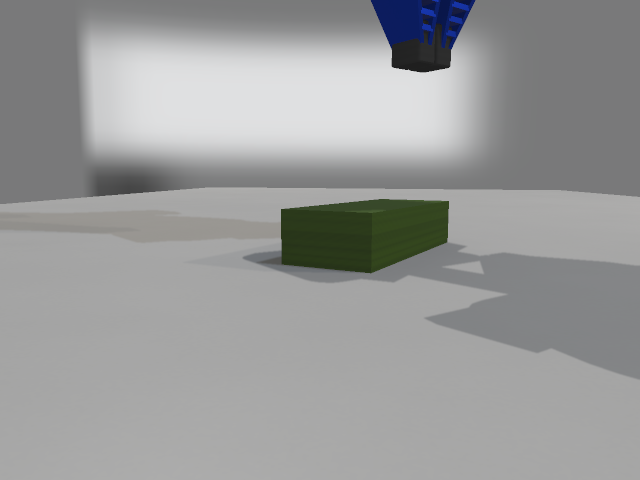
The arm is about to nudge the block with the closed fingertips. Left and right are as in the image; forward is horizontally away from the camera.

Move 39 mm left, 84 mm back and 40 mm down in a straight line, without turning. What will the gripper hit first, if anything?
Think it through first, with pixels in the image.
Path of the gripper's tip: (421, 67) to (309, 179)
Height above the table: 63 mm to 23 mm
Nothing is in the way.
Answer: Nothing
